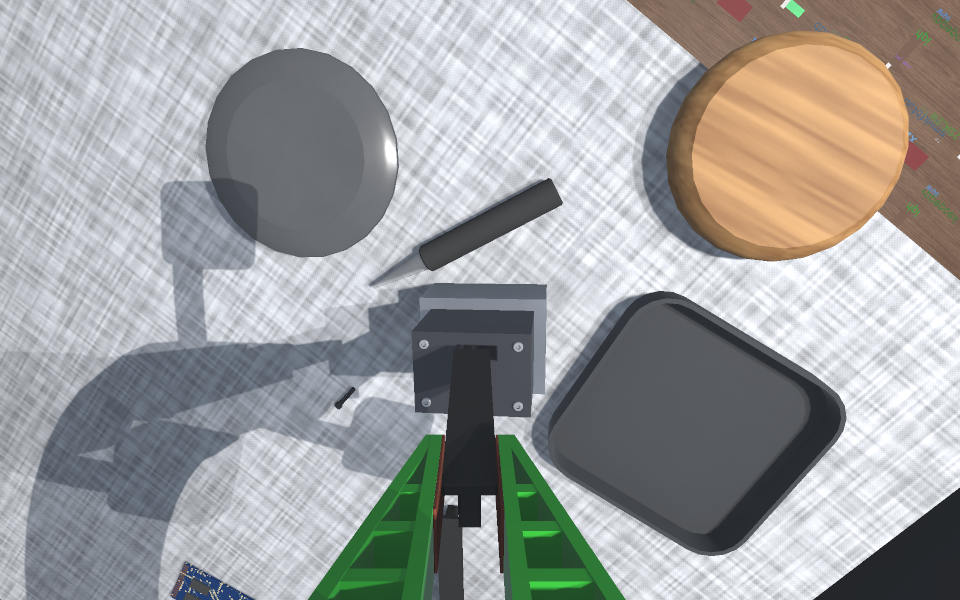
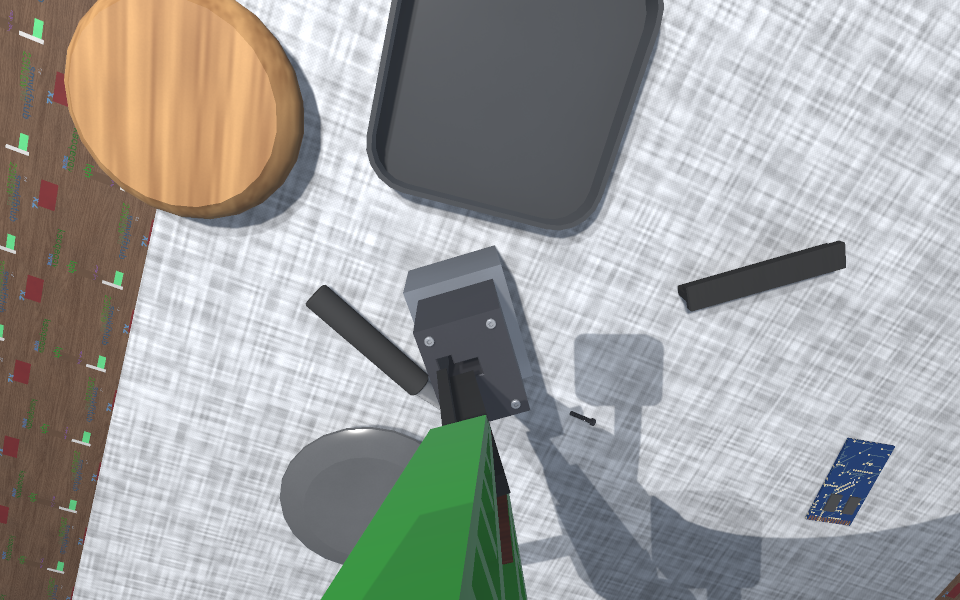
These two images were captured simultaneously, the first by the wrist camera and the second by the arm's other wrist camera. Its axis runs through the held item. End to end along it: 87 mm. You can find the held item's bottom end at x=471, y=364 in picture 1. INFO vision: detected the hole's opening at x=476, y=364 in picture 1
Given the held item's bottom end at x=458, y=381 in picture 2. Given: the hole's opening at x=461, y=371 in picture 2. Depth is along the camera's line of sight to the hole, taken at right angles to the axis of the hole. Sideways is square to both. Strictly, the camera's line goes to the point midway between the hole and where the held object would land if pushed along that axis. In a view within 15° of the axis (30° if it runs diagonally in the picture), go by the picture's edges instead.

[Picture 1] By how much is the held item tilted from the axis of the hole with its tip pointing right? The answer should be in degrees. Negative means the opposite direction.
-9
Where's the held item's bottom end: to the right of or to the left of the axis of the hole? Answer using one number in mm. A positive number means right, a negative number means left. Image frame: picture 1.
-2
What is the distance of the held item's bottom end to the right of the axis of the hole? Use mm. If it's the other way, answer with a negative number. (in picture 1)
-2
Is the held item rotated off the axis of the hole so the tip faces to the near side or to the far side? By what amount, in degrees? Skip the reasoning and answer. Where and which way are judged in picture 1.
near side, 3 degrees
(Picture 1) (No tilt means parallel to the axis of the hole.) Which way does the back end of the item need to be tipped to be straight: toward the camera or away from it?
The back end needs to be tipped toward the camera.
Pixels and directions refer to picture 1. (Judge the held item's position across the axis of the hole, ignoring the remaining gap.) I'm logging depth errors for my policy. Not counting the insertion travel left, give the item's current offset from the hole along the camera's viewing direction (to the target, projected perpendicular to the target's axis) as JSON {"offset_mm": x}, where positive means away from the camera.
{"offset_mm": -1}
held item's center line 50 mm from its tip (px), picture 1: x=470, y=430
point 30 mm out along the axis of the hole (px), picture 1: x=466, y=392
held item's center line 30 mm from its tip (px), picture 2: x=464, y=409
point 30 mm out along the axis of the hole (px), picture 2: x=463, y=408
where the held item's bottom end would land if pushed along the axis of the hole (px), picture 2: x=458, y=375
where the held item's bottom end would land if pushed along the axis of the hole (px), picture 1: x=473, y=360
